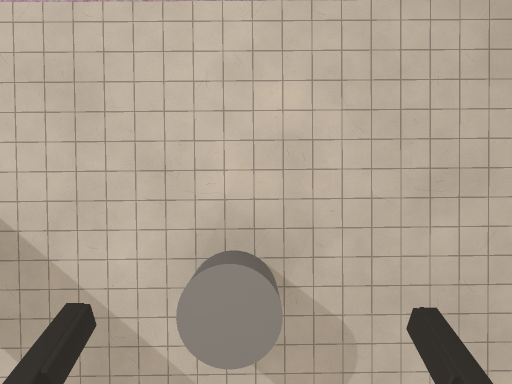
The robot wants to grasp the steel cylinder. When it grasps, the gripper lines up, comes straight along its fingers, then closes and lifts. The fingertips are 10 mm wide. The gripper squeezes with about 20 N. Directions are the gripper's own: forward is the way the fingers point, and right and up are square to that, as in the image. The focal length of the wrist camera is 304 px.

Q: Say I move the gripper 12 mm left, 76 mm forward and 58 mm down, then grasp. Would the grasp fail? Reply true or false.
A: false
